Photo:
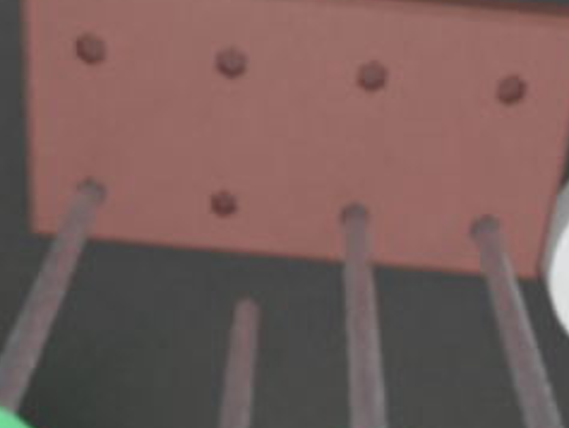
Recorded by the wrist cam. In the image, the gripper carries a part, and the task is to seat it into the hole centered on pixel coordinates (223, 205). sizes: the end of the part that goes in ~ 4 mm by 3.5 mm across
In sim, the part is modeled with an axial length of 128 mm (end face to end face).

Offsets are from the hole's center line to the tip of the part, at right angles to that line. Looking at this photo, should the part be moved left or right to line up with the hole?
It should be moved left.

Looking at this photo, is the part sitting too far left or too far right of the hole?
It's sitting too far right.

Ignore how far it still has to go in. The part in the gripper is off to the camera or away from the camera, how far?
Away from the camera, 11 mm.

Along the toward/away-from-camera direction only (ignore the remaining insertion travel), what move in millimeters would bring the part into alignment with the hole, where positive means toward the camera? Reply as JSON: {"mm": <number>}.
{"mm": 11}

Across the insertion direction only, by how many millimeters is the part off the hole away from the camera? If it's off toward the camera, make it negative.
+11 mm
